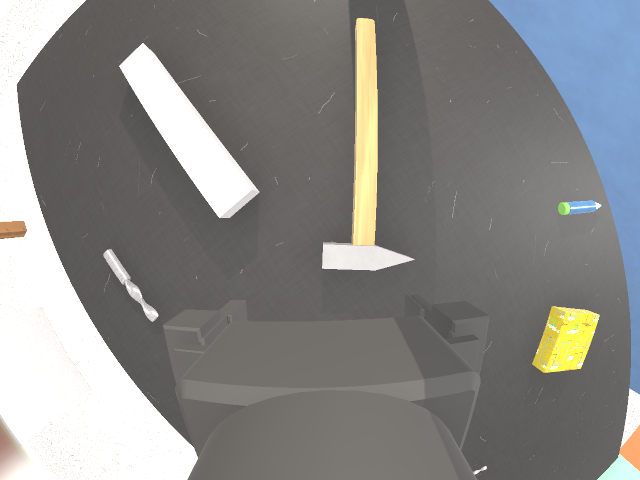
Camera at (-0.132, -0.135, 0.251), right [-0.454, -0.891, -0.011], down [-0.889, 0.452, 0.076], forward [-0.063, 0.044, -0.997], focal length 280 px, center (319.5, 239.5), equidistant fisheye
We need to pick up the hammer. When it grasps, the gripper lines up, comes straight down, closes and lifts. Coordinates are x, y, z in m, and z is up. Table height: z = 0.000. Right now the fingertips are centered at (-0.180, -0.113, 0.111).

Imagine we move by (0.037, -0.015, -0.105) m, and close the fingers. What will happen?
A finger hits the hammer on the way in.

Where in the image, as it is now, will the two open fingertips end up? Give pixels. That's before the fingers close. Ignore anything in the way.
(273, 235) and (369, 232)

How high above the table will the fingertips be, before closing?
0.006 m

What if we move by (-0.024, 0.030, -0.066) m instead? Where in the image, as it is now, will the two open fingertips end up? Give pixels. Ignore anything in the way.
(252, 330) and (358, 329)

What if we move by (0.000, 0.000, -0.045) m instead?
(264, 297) and (386, 293)

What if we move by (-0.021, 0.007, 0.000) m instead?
(256, 355) and (406, 350)

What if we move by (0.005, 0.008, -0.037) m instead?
(248, 298) and (375, 295)
